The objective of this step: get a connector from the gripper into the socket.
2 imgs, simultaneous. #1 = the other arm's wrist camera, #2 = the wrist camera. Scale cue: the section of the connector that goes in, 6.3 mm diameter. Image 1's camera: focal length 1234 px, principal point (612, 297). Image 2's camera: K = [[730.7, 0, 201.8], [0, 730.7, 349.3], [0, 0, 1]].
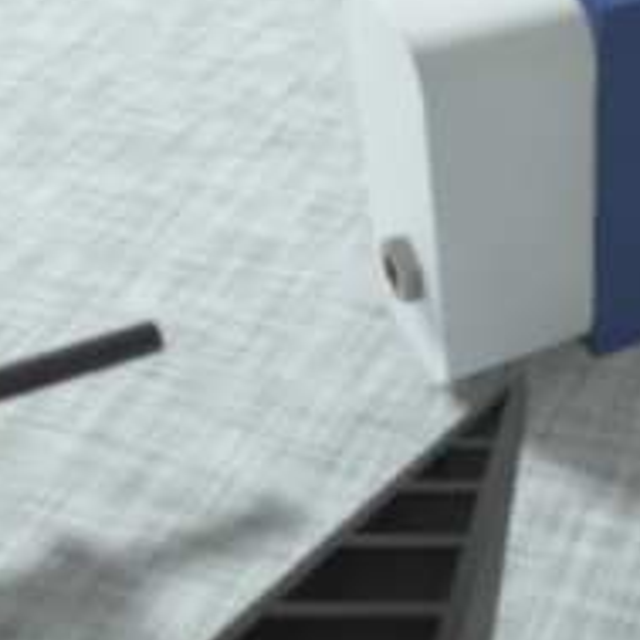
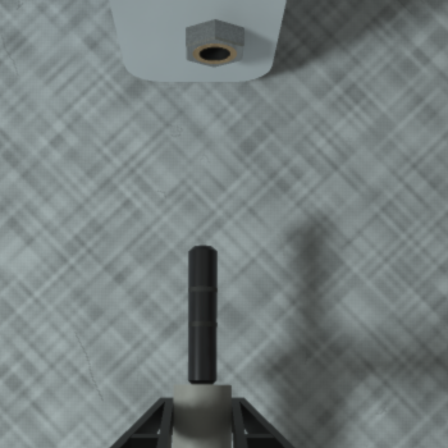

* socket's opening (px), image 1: (391, 272)
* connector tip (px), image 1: (161, 334)
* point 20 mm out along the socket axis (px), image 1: (290, 303)
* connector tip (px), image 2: (202, 247)
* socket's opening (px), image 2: (214, 53)
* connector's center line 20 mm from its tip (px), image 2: (202, 338)
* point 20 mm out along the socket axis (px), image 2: (214, 143)
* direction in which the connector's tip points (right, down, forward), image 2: [0.00, -1.00, 0.05]
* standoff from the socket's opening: 0.0430 m
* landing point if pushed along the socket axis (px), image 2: (202, 54)
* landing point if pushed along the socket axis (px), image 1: (386, 265)
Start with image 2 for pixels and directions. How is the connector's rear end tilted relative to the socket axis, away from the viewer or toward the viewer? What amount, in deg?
0°
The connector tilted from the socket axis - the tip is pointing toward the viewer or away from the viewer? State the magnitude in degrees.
0°
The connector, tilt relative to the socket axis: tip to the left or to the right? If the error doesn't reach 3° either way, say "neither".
neither
